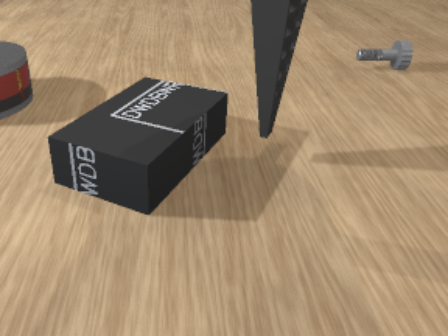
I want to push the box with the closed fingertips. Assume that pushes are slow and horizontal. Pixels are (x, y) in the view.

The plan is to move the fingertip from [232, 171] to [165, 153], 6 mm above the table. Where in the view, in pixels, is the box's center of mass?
[146, 134]

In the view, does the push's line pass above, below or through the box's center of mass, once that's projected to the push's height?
Through it

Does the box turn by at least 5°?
No.
